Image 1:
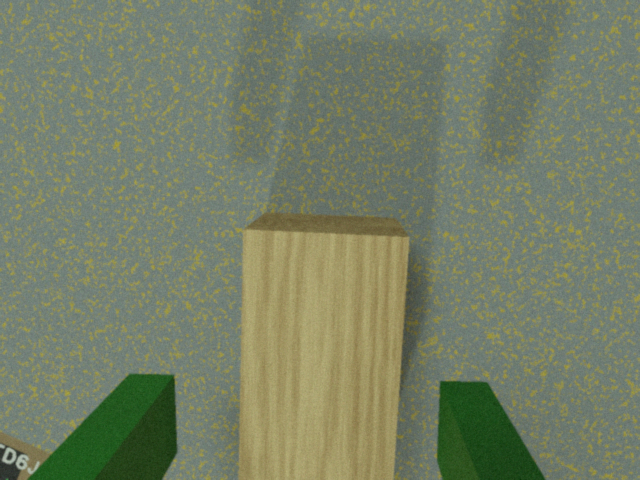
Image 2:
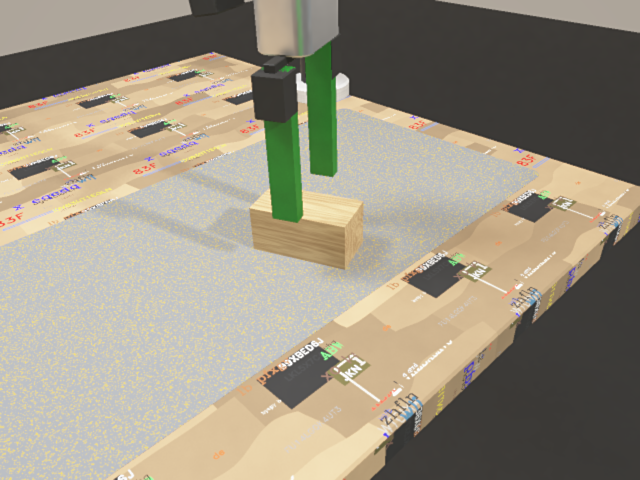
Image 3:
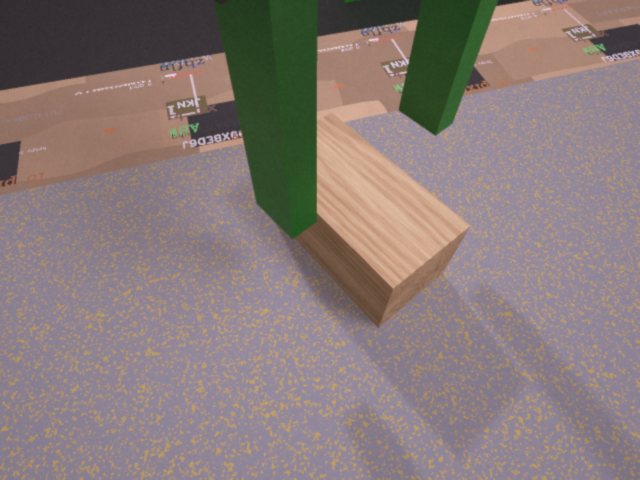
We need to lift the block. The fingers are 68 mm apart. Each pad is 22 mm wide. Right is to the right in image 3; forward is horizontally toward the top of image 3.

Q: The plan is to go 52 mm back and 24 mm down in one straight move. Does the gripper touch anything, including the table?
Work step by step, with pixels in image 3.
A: Path of the gripper's tip: [361, 161] to [363, 302]
Height above the table: 55 mm to 31 mm
After 31 mm, a finger hits the block at [437, 205].
Answer: Yes
